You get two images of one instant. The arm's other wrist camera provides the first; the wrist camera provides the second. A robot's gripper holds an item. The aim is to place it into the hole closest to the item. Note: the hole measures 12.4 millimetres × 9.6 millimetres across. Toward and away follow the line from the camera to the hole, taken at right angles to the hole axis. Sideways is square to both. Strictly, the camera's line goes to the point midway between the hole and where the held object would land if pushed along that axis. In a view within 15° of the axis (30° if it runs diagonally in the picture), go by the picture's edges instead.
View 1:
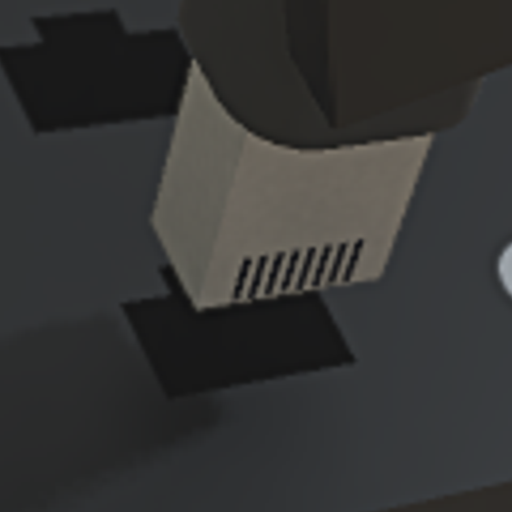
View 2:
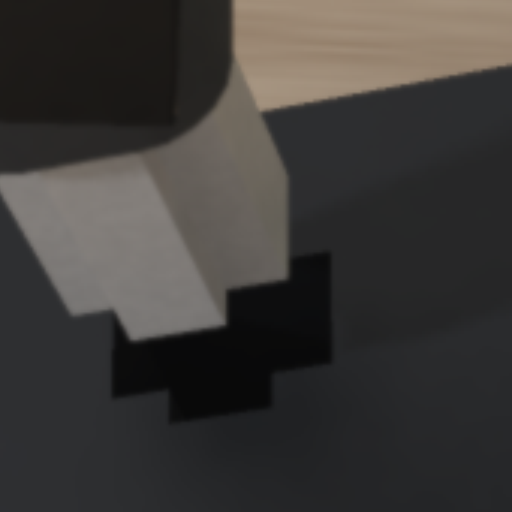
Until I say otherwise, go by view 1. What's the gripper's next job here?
It's lined up and straight, so push it straight in.
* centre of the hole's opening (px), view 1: (239, 333)
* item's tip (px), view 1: (265, 253)
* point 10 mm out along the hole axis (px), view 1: (275, 218)
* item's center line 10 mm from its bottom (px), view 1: (304, 129)
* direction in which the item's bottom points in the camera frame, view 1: [-0.32, 0.56, 0.76]
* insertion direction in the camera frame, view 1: [-0.31, 0.56, 0.77]
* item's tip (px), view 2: (181, 248)
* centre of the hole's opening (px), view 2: (220, 325)
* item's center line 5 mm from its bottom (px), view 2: (151, 190)
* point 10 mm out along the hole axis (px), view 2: (165, 214)
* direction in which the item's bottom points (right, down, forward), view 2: [0.29, 0.45, 0.85]
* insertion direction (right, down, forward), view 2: [0.29, 0.45, 0.85]
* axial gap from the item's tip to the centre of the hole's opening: 7.1 mm
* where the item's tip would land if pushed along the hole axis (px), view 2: (219, 325)
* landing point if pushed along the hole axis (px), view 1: (240, 333)

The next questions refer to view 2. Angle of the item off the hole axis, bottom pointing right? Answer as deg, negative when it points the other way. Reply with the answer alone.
0
